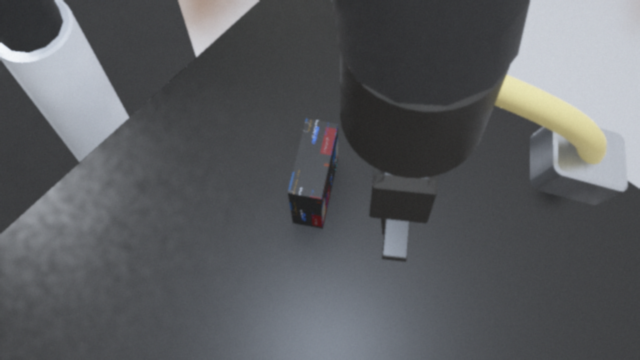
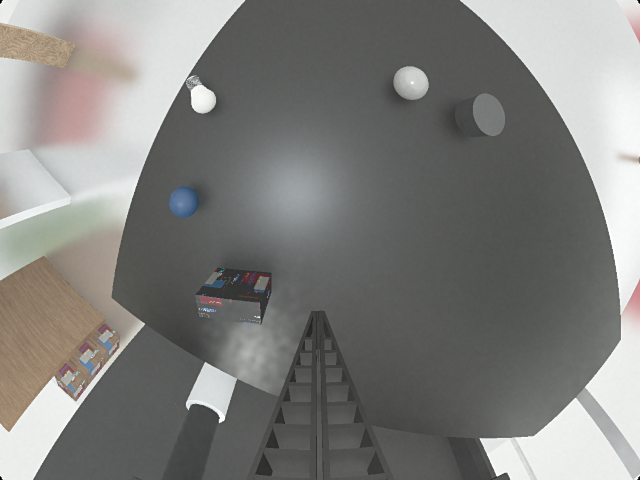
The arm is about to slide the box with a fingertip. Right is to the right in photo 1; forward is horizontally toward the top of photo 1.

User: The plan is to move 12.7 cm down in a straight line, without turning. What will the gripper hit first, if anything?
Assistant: Nothing
